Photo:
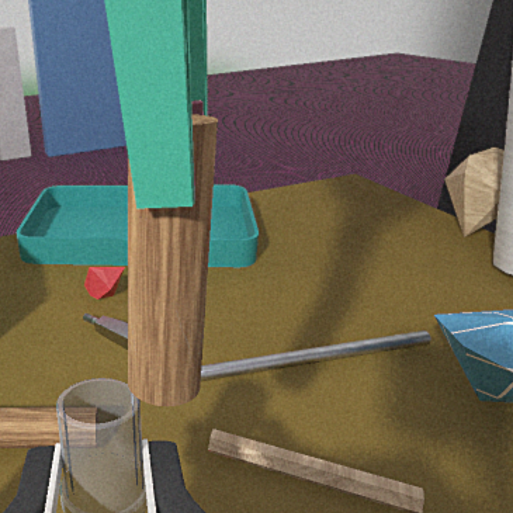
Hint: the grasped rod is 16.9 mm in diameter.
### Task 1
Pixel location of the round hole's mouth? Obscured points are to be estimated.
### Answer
(98, 400)
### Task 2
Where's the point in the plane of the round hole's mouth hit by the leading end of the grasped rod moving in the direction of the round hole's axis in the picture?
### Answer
(164, 406)
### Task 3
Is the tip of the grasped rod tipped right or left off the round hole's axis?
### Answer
Left
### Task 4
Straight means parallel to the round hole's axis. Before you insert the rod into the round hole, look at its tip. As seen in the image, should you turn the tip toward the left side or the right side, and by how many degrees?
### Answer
The right side, 2.7 degrees
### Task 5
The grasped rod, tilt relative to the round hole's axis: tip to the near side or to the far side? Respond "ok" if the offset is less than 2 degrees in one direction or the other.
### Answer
Far side
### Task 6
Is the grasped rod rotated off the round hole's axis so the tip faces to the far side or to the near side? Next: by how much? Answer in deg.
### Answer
Far side, 2.6 degrees
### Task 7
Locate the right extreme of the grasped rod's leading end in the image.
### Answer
(199, 383)
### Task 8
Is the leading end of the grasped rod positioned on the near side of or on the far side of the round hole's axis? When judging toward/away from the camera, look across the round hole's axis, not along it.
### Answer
Near side
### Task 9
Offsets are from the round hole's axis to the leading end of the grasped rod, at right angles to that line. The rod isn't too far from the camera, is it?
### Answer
No, it isn't.
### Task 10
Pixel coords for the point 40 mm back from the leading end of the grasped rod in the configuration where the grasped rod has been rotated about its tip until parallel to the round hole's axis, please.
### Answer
(159, 219)
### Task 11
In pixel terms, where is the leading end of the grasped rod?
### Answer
(163, 383)
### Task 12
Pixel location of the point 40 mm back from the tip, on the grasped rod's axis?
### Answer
(169, 221)
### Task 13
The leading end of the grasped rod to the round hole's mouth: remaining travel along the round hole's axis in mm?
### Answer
6 mm
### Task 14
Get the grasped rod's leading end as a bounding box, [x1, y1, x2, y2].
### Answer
[128, 363, 200, 406]
